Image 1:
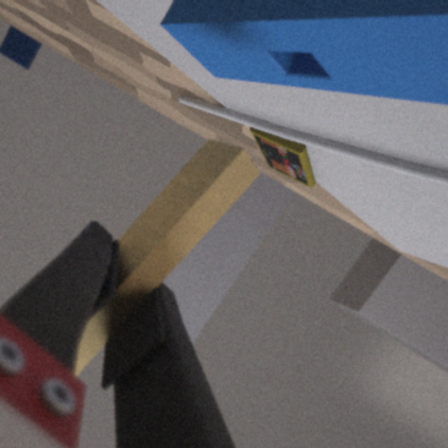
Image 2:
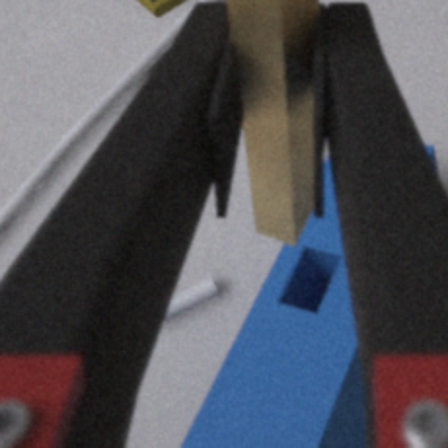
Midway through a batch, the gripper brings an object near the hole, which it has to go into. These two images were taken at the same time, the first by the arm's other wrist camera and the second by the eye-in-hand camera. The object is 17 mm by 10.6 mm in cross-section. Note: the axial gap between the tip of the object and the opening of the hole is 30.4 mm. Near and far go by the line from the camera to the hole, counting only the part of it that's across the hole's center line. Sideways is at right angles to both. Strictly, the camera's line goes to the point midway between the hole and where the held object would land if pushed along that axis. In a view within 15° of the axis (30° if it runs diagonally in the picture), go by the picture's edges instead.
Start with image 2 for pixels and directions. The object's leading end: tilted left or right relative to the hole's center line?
left
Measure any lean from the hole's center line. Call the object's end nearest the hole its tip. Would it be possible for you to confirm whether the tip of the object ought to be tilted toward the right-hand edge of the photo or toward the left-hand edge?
It ought to be tilted toward the right-hand edge.
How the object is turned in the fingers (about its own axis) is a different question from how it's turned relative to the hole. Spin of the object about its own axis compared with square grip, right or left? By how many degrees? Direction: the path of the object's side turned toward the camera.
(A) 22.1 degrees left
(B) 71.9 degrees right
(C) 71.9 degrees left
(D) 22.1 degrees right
A
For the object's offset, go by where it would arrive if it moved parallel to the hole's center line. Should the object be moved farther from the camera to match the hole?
Yes
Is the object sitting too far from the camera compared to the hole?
No
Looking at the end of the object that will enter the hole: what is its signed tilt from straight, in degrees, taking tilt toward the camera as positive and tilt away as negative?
-9.5°
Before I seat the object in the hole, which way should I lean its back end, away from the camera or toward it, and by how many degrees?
Away from the camera, by 9.5 degrees.
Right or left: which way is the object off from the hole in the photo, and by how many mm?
Right, 1.1 mm
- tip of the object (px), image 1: [234, 155]
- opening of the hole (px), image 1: [296, 65]
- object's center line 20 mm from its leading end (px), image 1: [189, 204]
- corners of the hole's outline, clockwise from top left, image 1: [265, 52], [310, 53], [330, 78], [285, 74]
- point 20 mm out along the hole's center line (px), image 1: [257, 126]
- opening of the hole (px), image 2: [310, 277]
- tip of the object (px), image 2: [289, 211]
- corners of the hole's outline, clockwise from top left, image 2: [305, 245], [341, 254], [316, 312], [279, 301]
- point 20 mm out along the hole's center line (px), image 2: [293, 234]
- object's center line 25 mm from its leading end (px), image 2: [285, 152]
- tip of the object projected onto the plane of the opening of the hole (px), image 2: [316, 279]
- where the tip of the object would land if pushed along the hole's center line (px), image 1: [294, 61]
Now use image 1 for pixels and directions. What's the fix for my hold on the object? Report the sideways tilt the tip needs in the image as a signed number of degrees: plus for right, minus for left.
-9.7°
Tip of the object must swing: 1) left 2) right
1
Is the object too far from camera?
No
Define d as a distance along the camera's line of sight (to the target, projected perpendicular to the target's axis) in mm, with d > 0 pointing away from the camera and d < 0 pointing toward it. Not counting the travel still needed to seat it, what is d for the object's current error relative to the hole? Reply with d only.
-1.2
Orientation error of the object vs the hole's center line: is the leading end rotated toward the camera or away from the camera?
away
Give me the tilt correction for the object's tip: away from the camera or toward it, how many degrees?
Toward the camera, 9.0°
